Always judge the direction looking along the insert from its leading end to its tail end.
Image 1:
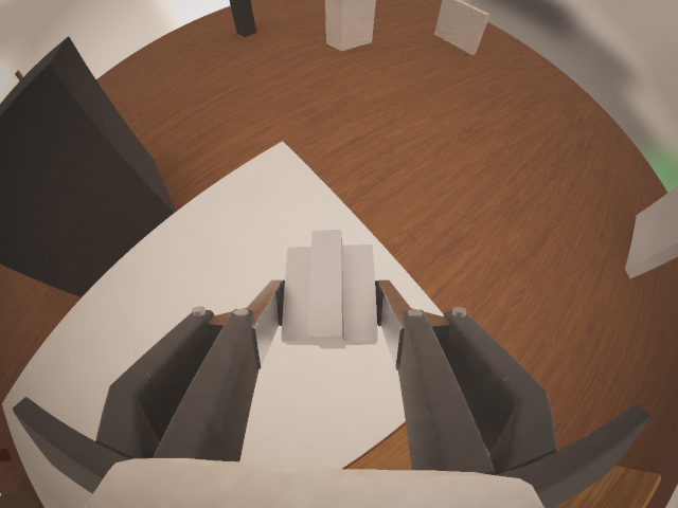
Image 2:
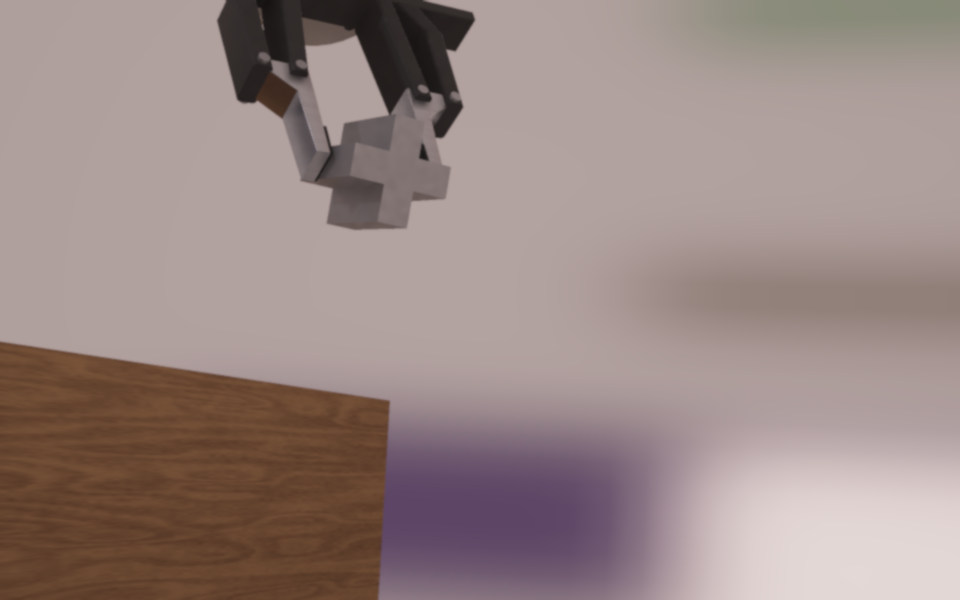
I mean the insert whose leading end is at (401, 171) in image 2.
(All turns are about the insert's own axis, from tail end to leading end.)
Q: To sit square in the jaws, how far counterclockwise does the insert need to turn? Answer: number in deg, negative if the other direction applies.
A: 4.0
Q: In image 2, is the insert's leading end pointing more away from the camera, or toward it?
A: Toward
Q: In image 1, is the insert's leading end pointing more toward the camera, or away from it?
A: Away
